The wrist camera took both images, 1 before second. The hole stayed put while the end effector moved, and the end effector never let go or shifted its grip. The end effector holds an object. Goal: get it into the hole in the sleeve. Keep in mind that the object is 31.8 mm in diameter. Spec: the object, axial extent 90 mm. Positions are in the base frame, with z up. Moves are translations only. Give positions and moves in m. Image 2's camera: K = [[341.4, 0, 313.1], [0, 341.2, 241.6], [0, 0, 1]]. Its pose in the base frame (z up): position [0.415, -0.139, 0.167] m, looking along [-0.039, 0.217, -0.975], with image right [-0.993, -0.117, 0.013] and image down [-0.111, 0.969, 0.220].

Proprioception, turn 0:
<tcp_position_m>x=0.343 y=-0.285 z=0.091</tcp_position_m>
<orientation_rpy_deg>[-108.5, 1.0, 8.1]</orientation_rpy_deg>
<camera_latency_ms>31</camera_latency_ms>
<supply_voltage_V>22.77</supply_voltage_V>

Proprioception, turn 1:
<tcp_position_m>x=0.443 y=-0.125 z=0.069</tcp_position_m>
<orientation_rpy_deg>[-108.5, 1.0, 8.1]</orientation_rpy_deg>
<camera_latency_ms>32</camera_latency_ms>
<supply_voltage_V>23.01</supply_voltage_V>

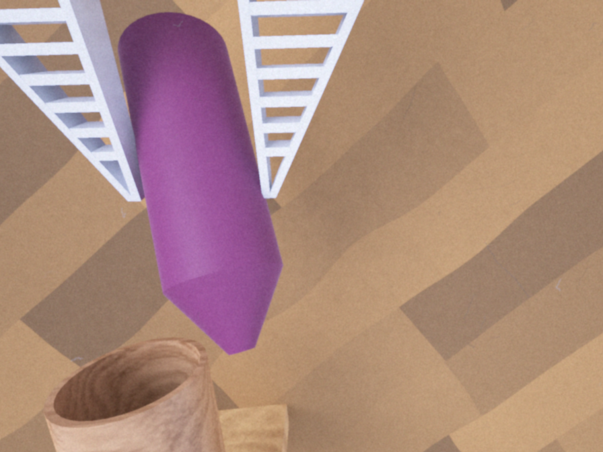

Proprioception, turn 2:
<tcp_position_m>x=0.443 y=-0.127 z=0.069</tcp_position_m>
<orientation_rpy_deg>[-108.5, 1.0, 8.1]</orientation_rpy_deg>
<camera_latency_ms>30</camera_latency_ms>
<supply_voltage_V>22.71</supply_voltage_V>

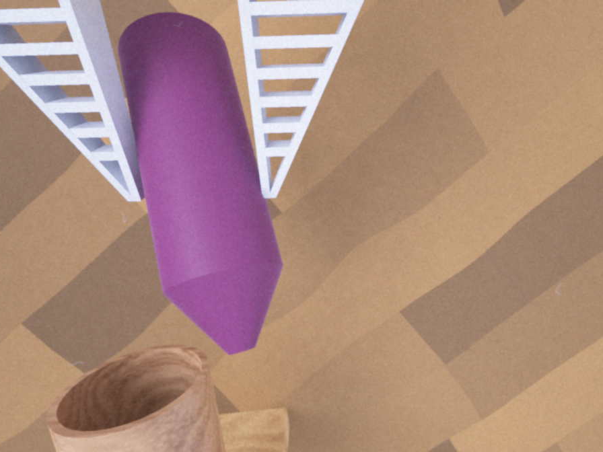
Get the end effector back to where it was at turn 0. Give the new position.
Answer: x=0.343 y=-0.285 z=0.091
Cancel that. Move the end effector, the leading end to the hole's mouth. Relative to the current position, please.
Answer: x=0.027 y=0.011 z=0.001
